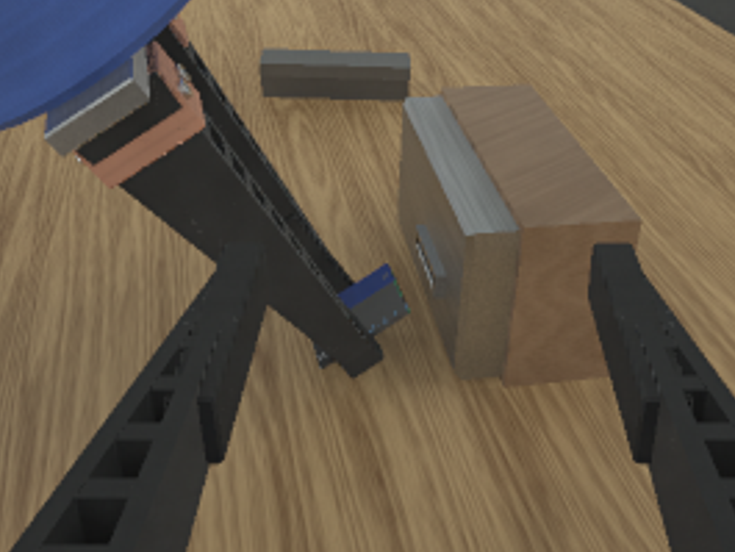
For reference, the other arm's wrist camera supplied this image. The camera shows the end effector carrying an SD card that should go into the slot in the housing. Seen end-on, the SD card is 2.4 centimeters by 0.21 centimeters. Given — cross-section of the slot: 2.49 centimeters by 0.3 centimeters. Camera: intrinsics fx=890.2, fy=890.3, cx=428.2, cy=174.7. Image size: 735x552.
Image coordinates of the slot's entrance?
(424, 260)
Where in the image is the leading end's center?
(398, 286)
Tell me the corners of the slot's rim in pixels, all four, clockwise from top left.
(416, 236), (433, 278), (432, 286), (416, 243)
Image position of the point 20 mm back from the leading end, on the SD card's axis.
(345, 321)
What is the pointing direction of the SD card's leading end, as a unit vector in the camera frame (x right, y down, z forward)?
[0.84, -0.54, -0.02]
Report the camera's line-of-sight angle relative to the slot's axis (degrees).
78.0
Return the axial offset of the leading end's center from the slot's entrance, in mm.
9.6
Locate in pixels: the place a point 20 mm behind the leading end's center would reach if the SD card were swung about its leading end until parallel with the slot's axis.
(334, 291)
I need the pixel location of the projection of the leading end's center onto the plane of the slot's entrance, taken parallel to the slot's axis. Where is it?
(428, 284)
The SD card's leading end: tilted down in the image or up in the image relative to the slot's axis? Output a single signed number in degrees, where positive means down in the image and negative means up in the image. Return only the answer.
-28.3
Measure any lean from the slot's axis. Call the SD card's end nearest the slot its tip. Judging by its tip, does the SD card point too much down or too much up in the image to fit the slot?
up
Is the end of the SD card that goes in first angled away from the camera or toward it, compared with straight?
toward
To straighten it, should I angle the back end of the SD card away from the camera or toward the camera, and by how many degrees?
Toward the camera, 17.5 degrees
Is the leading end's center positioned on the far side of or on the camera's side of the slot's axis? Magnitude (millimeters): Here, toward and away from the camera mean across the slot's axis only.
Can't tell exactly from this view: probably between 8.0 mm to the camera's side and 10.0 mm to the far side. I'd look again from closer, or from another side.
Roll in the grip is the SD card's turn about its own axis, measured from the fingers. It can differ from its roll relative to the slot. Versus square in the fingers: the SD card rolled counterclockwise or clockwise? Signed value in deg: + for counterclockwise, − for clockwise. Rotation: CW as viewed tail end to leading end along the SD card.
0.0
